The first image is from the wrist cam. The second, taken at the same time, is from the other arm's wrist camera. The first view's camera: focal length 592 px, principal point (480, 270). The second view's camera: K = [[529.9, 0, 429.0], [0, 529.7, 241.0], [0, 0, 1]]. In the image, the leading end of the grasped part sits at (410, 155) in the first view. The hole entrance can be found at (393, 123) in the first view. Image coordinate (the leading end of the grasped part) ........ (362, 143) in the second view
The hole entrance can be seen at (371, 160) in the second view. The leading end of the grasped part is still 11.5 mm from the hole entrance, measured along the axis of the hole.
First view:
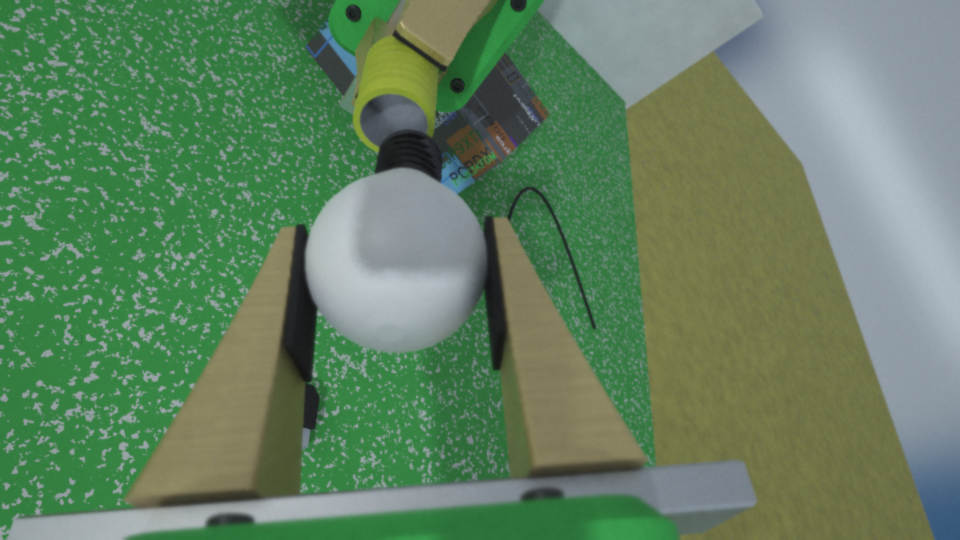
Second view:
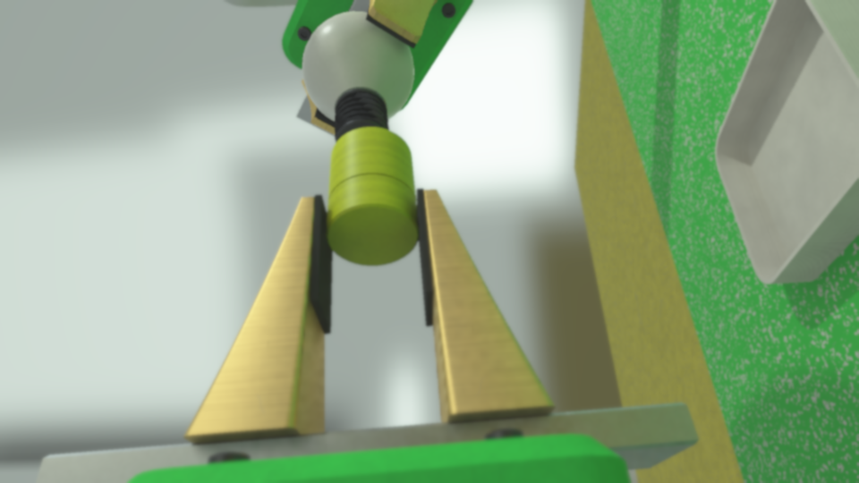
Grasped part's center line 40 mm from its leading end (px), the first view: (394, 294)
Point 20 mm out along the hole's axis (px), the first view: (385, 180)
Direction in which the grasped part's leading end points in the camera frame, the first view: [-0.01, -0.72, 0.69]
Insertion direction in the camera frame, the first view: [-0.01, -0.75, 0.66]
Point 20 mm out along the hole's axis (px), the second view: (371, 109)
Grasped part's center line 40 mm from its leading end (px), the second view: (358, 57)
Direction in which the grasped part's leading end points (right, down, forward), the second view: [0.12, 0.76, -0.64]
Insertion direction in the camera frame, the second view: [0.08, 0.75, -0.66]
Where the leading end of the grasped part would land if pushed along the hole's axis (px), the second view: (362, 173)
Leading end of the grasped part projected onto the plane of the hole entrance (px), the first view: (414, 124)
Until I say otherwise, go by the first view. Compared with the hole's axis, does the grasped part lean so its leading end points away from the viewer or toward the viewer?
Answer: Away
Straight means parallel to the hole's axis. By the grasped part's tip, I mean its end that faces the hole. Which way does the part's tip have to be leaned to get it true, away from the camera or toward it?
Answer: Toward
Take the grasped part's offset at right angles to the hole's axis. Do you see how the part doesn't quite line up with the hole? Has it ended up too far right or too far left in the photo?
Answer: It's ended up too far right.
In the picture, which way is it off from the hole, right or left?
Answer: right
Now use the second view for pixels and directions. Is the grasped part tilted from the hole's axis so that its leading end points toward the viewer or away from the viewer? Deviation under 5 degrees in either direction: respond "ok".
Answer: ok
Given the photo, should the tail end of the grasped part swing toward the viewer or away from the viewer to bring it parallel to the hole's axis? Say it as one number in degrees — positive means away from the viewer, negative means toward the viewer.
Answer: 1
